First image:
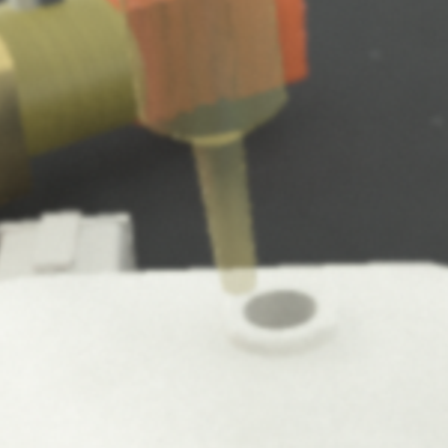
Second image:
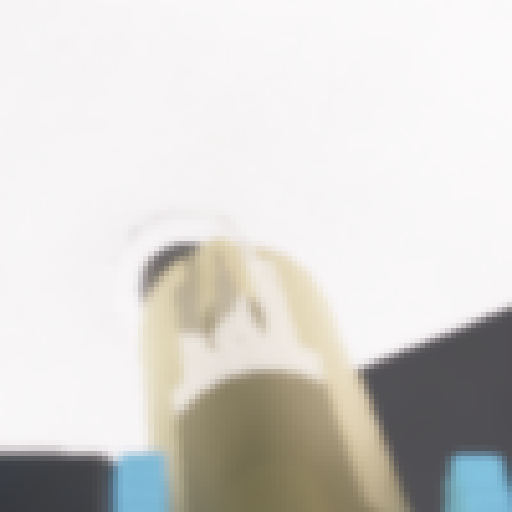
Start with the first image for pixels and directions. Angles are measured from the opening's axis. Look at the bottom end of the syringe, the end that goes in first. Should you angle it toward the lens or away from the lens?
toward
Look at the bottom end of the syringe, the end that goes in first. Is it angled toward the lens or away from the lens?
away
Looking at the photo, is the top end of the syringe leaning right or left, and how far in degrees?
Left, 3°
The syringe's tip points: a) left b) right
b
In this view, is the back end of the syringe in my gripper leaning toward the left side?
Yes
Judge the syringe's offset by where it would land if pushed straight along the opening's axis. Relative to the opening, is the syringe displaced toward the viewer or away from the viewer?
Toward the viewer
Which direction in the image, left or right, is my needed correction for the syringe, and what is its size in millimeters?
Right, 4 mm
